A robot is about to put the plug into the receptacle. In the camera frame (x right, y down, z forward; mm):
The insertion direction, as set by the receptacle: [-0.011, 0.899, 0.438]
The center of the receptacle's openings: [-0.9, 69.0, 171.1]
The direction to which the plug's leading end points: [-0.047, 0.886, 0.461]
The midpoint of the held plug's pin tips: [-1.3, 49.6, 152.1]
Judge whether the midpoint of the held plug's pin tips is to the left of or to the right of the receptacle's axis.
Left
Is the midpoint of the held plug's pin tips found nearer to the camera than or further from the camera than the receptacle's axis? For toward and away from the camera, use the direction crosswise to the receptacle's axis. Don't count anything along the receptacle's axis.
Nearer
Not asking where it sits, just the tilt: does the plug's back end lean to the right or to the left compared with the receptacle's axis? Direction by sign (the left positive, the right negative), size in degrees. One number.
-2
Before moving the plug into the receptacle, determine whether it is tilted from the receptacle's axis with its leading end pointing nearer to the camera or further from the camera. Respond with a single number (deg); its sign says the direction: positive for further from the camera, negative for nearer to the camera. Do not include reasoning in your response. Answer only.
+1
